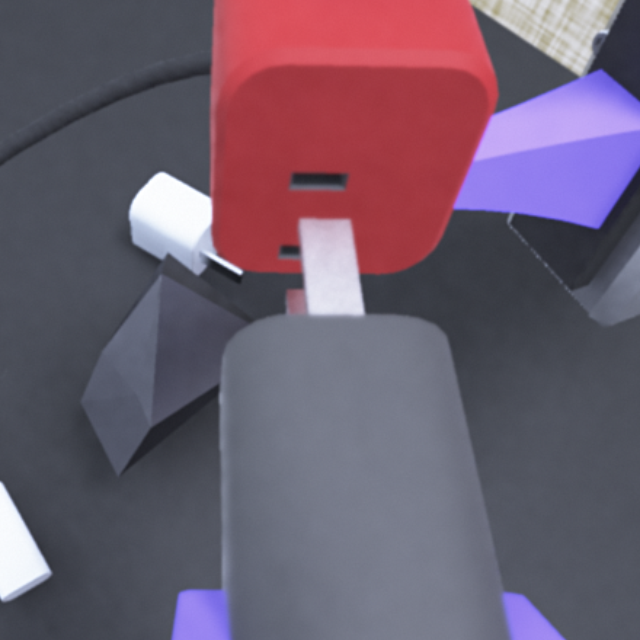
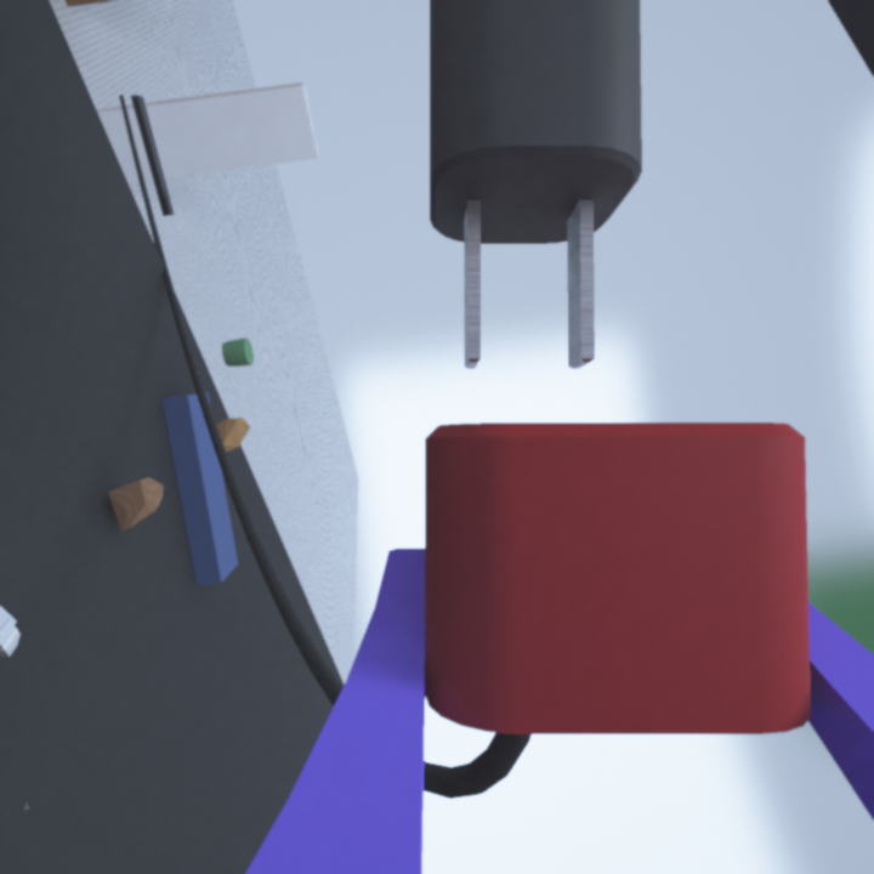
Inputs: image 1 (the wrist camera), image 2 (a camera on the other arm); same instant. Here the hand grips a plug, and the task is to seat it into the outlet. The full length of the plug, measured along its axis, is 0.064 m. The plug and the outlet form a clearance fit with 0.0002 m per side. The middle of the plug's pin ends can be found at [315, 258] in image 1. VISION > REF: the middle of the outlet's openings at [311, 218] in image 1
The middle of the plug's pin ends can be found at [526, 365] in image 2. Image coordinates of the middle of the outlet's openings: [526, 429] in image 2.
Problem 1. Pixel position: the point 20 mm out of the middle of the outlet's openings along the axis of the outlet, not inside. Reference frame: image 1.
[323, 332]

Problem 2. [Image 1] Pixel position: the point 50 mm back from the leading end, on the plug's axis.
[356, 632]

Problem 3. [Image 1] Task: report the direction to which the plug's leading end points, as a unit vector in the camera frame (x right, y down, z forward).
[0.00, -0.87, 0.50]

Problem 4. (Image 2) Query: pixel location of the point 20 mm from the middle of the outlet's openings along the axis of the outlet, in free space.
[526, 260]

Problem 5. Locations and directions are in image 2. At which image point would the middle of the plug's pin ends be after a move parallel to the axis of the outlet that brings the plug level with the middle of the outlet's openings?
[526, 429]

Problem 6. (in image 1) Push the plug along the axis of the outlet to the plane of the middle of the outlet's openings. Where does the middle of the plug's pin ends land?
[311, 218]

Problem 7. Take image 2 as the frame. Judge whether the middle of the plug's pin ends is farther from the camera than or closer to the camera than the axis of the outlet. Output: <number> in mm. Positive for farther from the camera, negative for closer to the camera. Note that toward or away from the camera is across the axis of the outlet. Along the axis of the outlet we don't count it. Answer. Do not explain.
0.0

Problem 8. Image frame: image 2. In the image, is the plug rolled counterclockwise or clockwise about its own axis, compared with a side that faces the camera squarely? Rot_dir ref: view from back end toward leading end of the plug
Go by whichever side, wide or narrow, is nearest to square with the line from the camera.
counterclockwise
